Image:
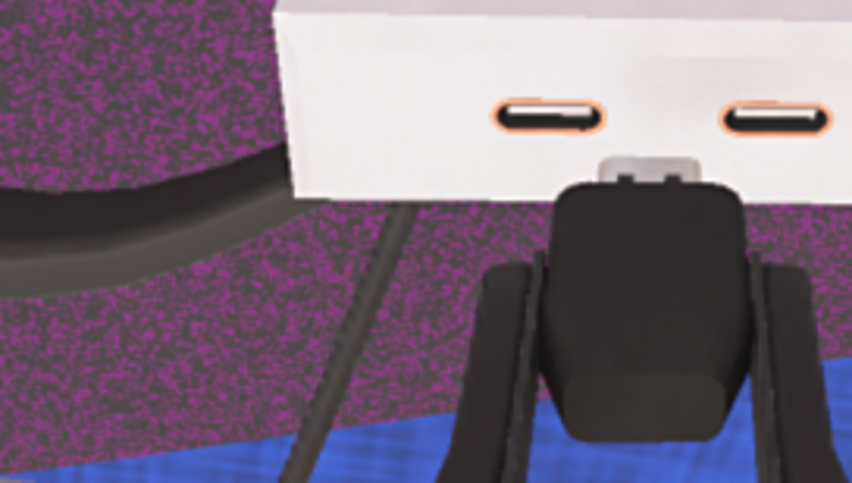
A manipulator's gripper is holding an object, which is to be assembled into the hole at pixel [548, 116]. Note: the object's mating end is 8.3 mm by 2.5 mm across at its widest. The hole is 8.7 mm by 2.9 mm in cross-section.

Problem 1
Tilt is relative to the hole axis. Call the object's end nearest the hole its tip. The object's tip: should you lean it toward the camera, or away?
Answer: toward
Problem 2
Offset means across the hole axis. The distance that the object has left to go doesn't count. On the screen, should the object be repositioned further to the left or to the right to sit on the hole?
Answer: It should be repositioned further to the left.
